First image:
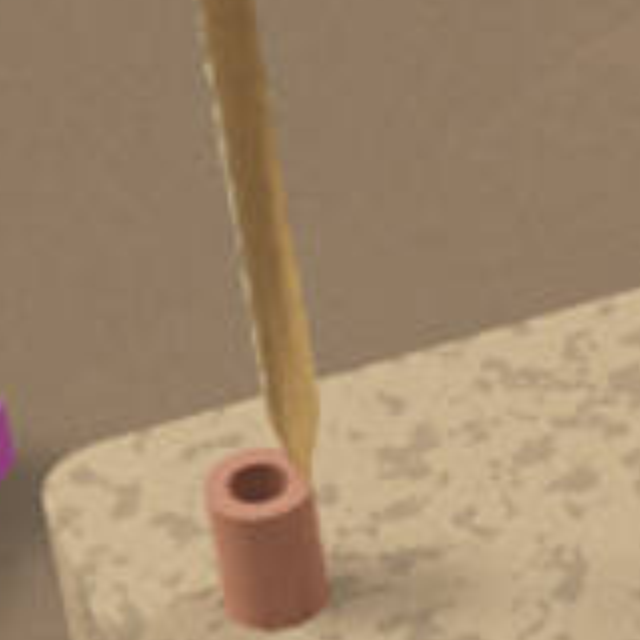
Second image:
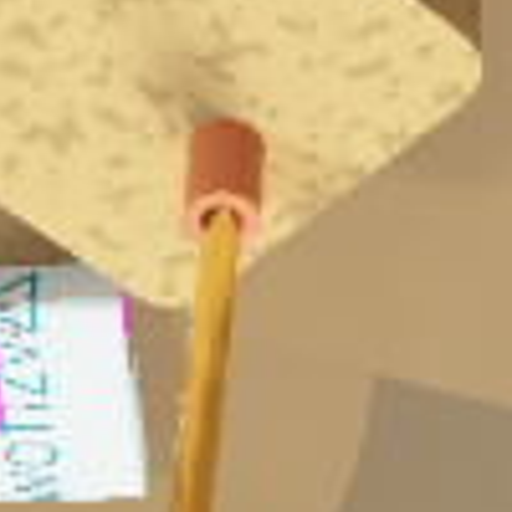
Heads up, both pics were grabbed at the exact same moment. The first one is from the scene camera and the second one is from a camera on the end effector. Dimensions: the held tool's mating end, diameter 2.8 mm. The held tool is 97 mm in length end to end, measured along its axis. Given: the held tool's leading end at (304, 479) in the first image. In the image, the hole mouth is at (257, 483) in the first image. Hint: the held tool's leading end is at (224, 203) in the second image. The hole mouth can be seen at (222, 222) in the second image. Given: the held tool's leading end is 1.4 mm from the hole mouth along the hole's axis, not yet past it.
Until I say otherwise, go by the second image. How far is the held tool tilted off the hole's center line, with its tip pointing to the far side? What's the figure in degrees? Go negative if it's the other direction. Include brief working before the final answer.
Tip at (224, 203)
20 mm back along its center line: (201, 417)
If it were straight, that would be at (213, 411)
The difference has a component of 6.2 px to the far side
At about 10.04 px/mm, that's 6.2 / 10.04 = 0.6 mm
Its back end leans asin(0.6 / 20) = 2° that way, so its tip points to the near side
=> -2
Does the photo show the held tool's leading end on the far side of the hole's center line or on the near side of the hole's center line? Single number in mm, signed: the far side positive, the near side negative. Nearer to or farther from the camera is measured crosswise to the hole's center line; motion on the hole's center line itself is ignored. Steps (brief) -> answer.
The second image: tip at (224, 203), hole at (222, 222)
The first image: tip at (304, 479), hole at (257, 483)
Let g be the gap along the axis, d the offset away from the second image's camera, and s the offset to the right in the second image
s ≈ 0.1 mm
In the second image it looks -1.3 mm out along the axis: 0.69 g + 0.72 d = -1.3
In the first image it looks 2.4 mm across the axis (right is positive): -0.78 d - 0.62 s = 2.4
Solving: g = 1.4 mm, d = -3.2 mm
=> -3.2
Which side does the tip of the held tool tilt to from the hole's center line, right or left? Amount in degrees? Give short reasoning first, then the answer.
Tip at (224, 203)
20 mm back along its center line: (201, 417)
If it were straight, that would be at (213, 411)
The difference has a component of 11.6 px left
At about 14.71 px/mm, that's 11.6 / 14.71 = 0.8 mm
Its back end leans asin(0.8 / 20) = 2° that way, so its tip points right
=> right, 2°
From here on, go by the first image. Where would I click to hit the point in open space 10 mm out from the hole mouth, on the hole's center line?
(231, 334)
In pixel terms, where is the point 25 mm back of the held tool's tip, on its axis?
(237, 77)
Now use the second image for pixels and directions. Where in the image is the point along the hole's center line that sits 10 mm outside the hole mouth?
(216, 322)
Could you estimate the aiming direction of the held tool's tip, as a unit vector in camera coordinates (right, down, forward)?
[0.11, -0.85, 0.51]
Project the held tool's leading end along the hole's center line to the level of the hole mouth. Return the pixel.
(225, 189)
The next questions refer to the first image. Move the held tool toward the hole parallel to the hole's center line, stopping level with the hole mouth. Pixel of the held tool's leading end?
(308, 500)
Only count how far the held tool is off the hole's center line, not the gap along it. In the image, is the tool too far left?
No
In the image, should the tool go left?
Yes
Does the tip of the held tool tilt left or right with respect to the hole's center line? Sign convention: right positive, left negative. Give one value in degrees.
0
